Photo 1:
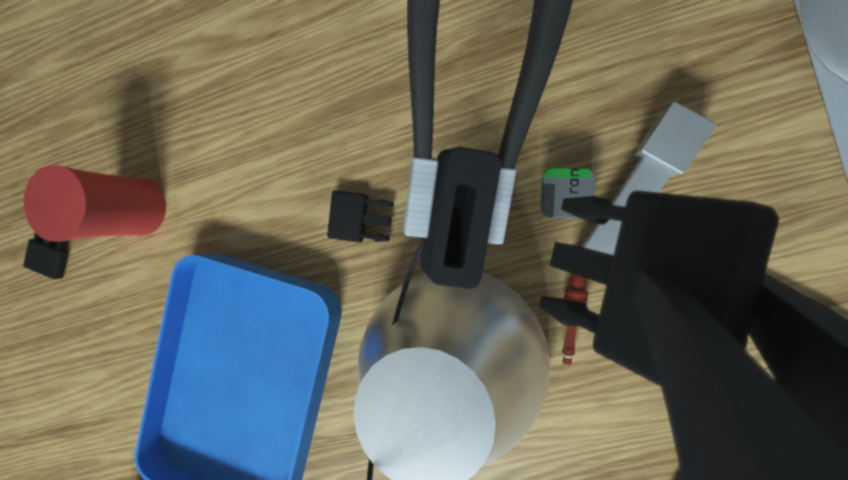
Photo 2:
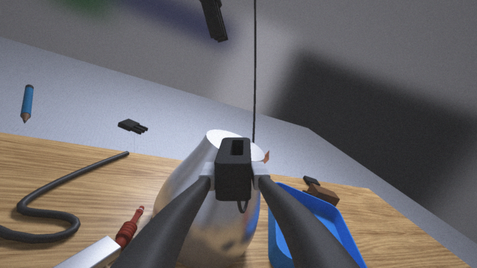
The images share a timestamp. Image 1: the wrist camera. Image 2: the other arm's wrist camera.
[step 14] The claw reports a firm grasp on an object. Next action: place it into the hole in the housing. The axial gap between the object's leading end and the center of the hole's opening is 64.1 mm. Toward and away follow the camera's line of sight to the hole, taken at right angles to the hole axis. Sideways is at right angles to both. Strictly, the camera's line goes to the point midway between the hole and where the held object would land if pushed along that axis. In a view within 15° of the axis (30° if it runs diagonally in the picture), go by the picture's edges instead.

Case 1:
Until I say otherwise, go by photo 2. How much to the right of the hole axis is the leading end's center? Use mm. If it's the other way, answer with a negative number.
-9.0
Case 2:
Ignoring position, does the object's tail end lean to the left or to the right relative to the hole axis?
Left
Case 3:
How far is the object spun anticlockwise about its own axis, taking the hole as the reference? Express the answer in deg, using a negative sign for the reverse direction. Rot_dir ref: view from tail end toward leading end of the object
-2
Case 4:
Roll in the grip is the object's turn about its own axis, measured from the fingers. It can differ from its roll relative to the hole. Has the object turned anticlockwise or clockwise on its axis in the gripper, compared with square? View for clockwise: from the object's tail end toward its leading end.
Clockwise
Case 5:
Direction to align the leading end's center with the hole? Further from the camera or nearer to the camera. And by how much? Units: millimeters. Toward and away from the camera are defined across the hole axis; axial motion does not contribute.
Further, 1.5 mm
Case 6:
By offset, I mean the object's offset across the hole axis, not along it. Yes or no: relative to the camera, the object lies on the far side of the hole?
No
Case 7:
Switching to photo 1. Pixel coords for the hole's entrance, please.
[460, 226]
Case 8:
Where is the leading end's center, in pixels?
[561, 254]
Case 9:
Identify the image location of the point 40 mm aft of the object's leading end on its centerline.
[723, 303]
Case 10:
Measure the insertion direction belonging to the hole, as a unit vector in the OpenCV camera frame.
[-0.16, -0.14, 0.98]
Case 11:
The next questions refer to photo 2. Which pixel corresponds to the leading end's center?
[220, 38]
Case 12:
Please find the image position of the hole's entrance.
[237, 146]
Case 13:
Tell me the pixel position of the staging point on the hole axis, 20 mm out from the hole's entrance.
[237, 115]
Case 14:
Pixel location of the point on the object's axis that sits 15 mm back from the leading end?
[212, 10]
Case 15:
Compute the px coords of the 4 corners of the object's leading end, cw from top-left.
[210, 37], [222, 34], [228, 39], [218, 42]
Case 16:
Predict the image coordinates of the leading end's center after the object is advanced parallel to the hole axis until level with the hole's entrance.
[223, 147]
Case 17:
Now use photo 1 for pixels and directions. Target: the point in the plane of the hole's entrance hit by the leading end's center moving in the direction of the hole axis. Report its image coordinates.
[484, 224]
